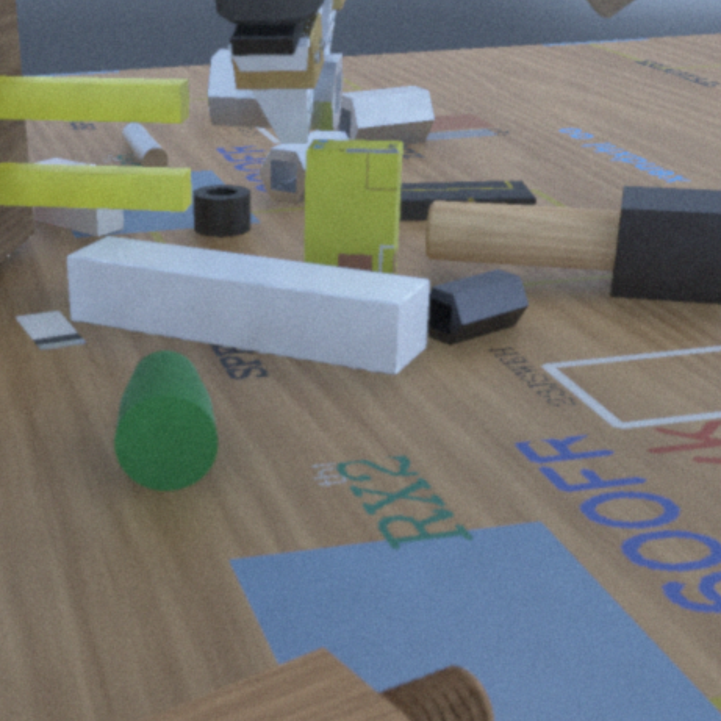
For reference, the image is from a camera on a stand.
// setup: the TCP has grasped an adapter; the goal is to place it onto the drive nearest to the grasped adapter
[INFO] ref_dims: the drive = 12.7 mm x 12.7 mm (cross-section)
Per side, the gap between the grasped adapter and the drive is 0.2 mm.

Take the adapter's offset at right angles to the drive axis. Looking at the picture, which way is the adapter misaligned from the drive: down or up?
Up
